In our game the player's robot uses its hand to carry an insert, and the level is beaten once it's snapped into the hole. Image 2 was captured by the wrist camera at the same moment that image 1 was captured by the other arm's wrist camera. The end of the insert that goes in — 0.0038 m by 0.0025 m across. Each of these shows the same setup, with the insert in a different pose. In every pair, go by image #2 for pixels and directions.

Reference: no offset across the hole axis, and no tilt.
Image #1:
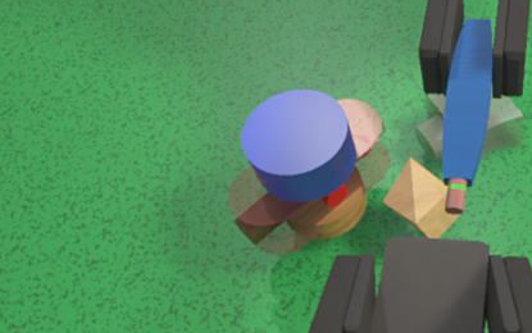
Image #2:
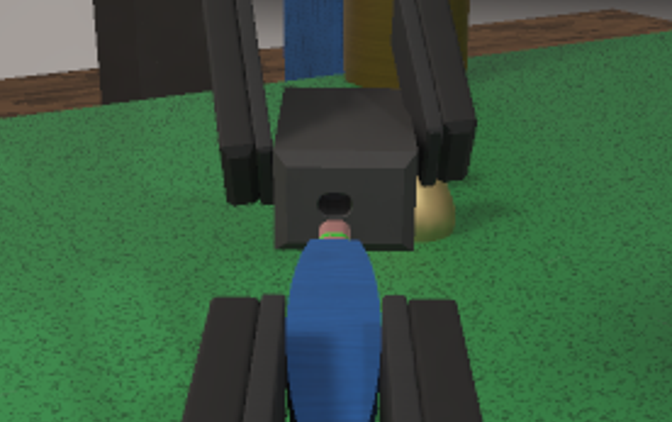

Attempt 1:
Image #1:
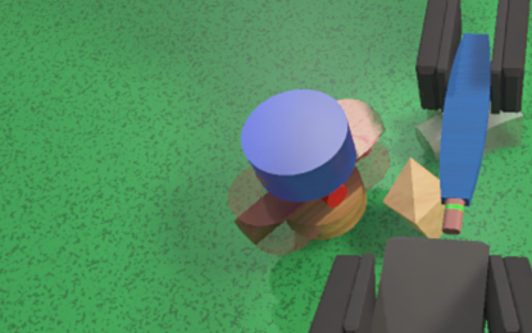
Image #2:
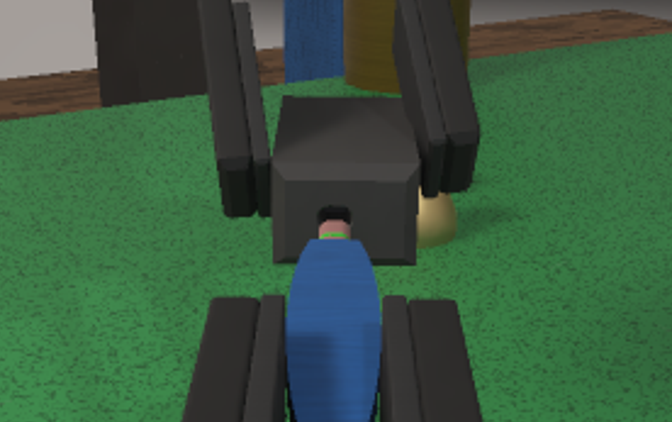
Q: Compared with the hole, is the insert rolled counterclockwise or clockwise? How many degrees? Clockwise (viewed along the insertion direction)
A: 0°
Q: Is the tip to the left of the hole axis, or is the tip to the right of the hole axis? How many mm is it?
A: 0.0 mm
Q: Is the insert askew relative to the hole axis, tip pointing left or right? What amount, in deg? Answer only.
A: 0°
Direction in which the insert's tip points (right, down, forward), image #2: [-0.01, -0.45, 0.89]
